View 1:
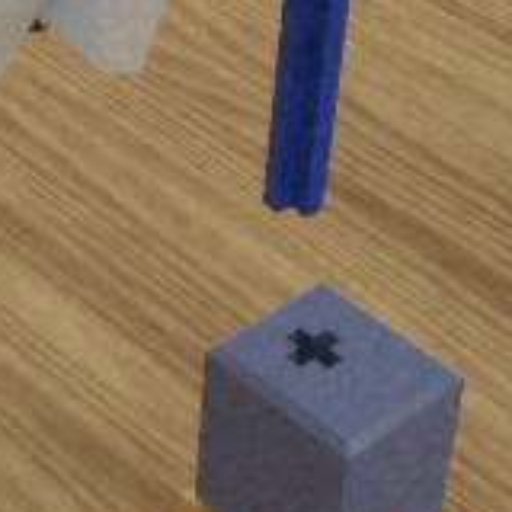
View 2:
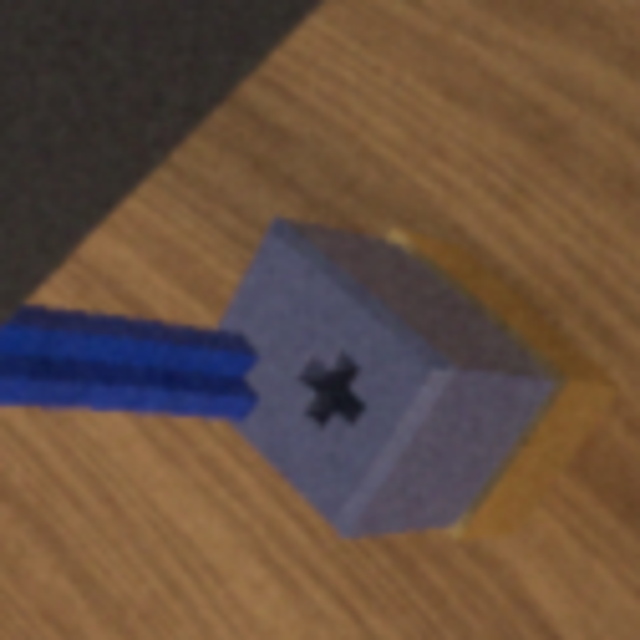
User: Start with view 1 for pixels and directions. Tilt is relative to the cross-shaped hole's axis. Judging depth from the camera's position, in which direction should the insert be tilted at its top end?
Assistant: Away from the camera's position
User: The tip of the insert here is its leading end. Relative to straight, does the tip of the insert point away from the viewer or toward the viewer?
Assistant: away
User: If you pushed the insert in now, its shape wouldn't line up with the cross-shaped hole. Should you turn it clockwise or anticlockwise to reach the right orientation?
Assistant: Turn it anticlockwise.
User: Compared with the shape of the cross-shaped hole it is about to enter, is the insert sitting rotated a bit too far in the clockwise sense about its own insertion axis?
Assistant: Yes
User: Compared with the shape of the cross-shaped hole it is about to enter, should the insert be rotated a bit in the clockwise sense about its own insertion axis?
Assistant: No
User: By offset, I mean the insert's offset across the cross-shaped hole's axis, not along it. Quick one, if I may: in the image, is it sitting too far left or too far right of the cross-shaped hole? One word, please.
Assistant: left
